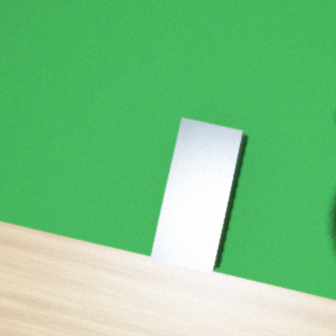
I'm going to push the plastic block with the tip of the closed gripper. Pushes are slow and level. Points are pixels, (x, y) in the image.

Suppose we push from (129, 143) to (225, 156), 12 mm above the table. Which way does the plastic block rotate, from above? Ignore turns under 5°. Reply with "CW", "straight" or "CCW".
CW
